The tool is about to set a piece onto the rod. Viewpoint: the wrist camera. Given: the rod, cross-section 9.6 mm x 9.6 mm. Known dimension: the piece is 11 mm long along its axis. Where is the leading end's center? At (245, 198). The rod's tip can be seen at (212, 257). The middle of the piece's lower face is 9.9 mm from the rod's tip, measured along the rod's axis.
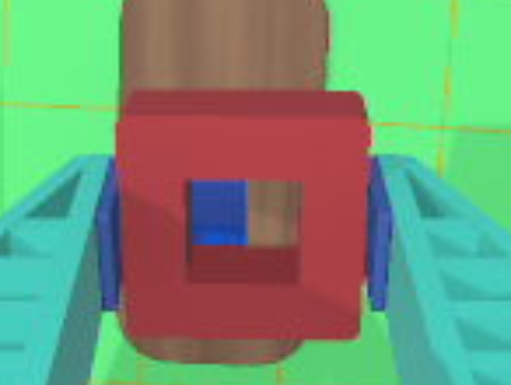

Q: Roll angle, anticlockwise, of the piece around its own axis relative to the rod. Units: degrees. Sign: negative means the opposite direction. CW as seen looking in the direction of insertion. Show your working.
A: Across its leading end, its midline runs from (131, 197) to (359, 199)
Matched to the rod, that would run from (131, 192) to (359, 204)
So it's rolled about 3° anticlockwise
So: 3
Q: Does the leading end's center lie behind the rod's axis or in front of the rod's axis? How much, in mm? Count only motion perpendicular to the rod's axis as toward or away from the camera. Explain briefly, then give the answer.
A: Leading end at (245, 198), rod at (212, 257)
Gap along the axis ≈ 9.9 mm
Pushed straight on, it lands at (244, 181)
Its miss has a component of 76.0 px toward the viewer
Scale that way ≈ 6.65 px/mm
Offset = 76.0 / 6.65 = 11.4 mm
So: 11.4 mm in front
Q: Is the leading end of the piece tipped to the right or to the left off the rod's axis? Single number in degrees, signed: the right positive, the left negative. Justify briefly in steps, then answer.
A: Leading end at (245, 198)
10 mm back along its center line: (242, 229)
If it were straight, that would be at (246, 217)
The difference has a component of 3.3 px to the left
At about 7.97 px/mm, that's 3.3 / 7.97 = 0.4 mm
Its tail end leans asin(0.4 / 10) = 2° that way, so its leading end points to the right
So: 2
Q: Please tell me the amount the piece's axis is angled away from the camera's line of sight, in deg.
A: 23
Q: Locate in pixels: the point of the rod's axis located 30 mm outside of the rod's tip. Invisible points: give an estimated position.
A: (208, 331)
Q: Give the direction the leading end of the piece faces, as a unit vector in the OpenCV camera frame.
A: [0.03, -0.42, 0.91]
